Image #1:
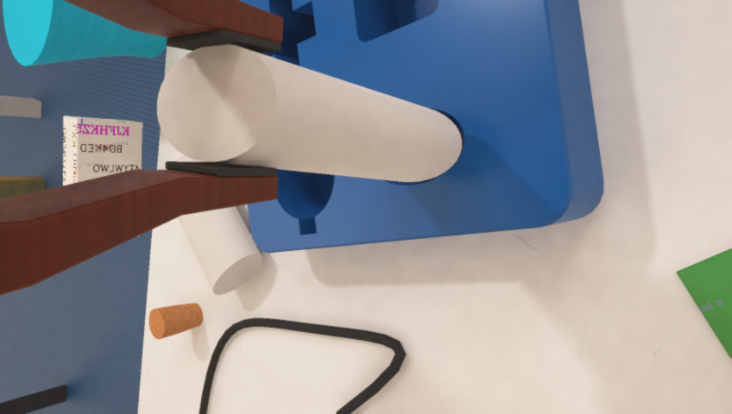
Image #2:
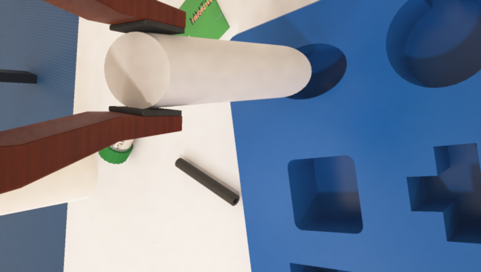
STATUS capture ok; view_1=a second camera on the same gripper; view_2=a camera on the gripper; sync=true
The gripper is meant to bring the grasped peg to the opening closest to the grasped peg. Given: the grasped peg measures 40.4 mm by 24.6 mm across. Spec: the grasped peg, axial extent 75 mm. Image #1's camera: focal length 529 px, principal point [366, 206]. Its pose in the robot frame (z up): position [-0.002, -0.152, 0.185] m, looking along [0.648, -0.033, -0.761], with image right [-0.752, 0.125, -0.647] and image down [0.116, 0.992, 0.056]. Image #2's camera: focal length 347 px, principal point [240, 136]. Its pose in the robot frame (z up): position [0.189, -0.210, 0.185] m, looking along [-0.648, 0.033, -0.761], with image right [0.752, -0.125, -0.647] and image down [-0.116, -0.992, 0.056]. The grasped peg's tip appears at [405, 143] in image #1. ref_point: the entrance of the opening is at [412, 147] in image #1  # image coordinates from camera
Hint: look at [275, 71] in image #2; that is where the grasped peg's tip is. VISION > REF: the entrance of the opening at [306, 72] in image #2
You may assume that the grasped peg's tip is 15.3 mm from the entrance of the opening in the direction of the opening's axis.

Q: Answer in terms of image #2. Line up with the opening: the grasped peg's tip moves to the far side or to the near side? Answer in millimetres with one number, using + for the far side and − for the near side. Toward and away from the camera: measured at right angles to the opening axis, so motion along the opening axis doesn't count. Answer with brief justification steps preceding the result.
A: Image #2: tip at [275, 71], opening at [306, 72]
Image #1: tip at [405, 143], opening at [412, 147]
Let g be the gap along the axis, d the offset away from image #2's camera, and s the offset downward in image #2
s ≈ 2.2 mm
In image #2 it looks 14.6 mm out along the axis: 0.5 g + 0.86 d - 0.01 s = 14.6
In image #1 it looks 2.2 mm out along the axis: 0.58 g - 0.81 d - 0.11 s = 2.2
Solving: g = 15.4 mm, d = 8.0 mm
=> -8.0
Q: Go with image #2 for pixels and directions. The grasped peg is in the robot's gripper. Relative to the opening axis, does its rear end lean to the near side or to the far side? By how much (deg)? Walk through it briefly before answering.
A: If it were straight, the grasped peg would be seen about 35° from end-on
It's seen about 37° from end-on
Its rear end leans 37 - 35 = 2° to the far side, so its tip points to the near side
=> Far side, 2°
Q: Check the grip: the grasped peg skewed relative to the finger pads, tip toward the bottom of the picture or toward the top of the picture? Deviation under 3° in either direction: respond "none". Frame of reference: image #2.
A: Up
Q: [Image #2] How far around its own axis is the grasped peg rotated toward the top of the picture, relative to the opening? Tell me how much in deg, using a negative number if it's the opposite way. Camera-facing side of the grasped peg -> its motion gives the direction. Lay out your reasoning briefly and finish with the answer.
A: Across its tip, its midline runs from [274, 97] to [275, 45]
Matched to the opening, that would run from [279, 96] to [270, 46]
So it's rolled about 14° toward the bottom of the picture
=> -14
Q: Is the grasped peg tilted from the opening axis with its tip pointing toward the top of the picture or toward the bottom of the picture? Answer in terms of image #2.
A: Up
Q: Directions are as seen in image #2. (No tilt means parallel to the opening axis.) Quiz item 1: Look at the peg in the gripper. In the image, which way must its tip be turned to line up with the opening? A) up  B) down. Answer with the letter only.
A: B
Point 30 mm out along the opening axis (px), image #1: [356, 144]
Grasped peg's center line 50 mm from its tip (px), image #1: [295, 120]
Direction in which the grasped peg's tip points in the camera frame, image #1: [0.61, 0.02, 0.80]
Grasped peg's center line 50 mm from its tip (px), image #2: [193, 71]
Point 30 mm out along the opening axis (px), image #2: [271, 66]
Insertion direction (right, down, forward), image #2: [0.65, -0.06, 0.76]
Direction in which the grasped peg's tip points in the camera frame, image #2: [0.68, -0.13, 0.72]
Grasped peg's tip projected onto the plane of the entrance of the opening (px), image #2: [292, 74]
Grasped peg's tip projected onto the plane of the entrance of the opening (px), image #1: [431, 145]
